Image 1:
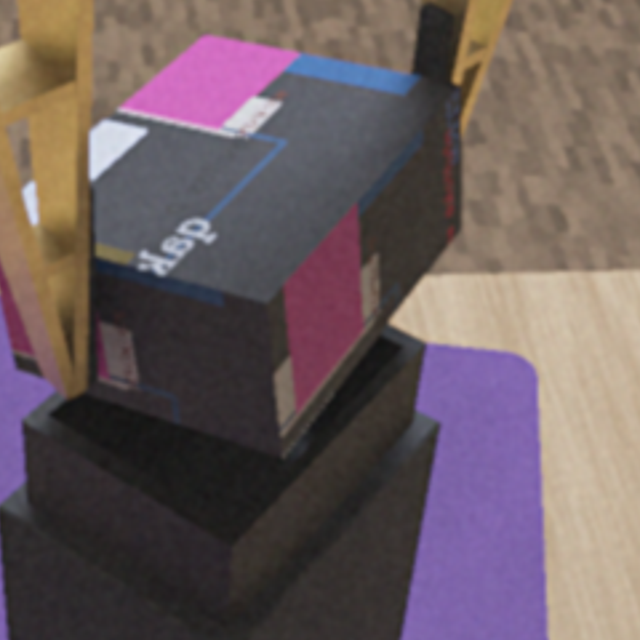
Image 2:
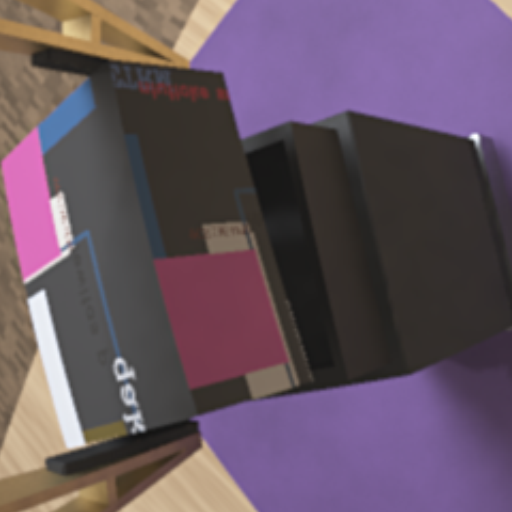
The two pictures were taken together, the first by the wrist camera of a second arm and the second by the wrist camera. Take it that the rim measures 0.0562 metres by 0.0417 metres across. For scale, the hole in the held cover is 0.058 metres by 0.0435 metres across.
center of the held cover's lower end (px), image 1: [248, 297]
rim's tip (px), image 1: [230, 379]
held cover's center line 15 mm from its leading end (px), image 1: [239, 219]
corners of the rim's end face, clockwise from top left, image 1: [21, 419], [229, 242], [427, 342], [232, 547]
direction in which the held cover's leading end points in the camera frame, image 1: [0.09, 0.81, 0.58]
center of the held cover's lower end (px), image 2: [191, 258]
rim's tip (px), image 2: [241, 269]
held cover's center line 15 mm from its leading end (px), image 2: [132, 264]
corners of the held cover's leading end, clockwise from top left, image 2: [103, 162], [224, 72], [313, 380], [170, 419]
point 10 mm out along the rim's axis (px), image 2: [212, 272]
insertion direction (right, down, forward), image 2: [0.40, 0.04, 0.92]
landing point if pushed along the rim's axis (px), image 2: [238, 254]
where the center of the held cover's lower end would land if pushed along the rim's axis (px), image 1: [243, 368]
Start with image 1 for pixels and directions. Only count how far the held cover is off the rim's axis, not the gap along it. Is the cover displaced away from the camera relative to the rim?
Yes
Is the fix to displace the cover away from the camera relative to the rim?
No
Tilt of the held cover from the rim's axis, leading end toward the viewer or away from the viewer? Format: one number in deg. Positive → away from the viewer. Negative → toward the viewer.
-5.2
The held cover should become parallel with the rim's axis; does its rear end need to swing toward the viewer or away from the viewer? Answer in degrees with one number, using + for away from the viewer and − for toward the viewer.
-5.2
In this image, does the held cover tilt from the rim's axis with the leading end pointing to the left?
no
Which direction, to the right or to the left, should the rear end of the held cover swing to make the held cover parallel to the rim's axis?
right
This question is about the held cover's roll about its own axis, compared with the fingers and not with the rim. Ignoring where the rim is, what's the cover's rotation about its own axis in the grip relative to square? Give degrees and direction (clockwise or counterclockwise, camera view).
18.6° counterclockwise
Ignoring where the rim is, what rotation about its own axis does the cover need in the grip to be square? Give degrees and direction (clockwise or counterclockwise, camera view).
18.6° clockwise
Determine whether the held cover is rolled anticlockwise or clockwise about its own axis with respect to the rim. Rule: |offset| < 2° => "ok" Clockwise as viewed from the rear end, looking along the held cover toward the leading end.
anticlockwise
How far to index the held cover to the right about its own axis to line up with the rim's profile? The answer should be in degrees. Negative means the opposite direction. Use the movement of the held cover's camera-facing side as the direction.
-5.8
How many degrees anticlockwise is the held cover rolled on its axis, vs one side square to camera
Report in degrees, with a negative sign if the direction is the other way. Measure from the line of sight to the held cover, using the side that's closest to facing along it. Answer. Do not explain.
-33.8
